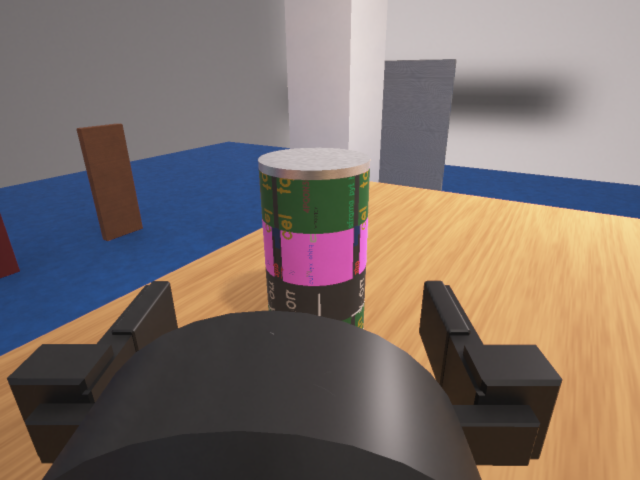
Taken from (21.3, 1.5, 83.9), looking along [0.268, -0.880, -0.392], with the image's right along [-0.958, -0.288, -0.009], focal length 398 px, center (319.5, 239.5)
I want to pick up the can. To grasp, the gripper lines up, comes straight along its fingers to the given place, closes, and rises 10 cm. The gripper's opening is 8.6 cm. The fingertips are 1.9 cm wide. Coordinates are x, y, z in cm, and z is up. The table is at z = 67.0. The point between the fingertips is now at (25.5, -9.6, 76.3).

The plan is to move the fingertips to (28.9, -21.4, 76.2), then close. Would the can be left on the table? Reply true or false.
false
